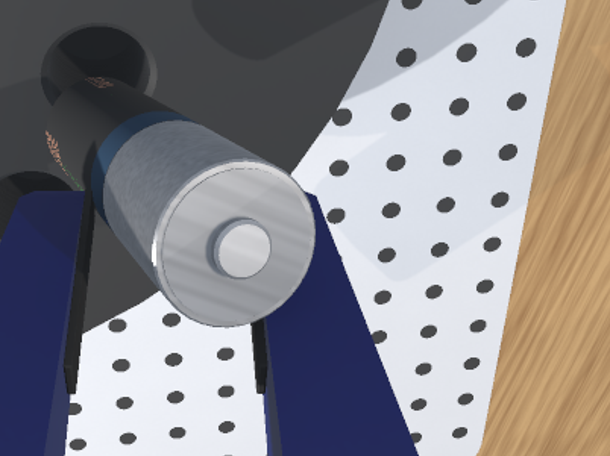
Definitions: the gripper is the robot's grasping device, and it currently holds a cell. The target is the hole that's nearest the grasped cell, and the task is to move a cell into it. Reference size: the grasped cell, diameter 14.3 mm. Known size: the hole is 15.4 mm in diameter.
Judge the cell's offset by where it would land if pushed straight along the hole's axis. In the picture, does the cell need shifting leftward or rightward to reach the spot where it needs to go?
It needs shifting rightward.
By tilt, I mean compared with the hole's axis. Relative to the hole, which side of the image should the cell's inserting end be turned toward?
Right
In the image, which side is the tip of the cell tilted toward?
Left
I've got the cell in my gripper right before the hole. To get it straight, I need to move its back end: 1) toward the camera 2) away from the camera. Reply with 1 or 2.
2
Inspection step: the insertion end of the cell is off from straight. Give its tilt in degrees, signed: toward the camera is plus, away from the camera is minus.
-17.6°
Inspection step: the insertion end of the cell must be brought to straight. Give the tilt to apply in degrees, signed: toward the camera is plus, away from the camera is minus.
17.6°
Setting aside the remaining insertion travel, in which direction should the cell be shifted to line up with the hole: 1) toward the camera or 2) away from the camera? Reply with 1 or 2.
1
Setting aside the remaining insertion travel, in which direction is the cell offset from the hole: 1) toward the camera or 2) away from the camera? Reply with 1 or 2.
2
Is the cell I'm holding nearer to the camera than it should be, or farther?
It's farther than it should be.
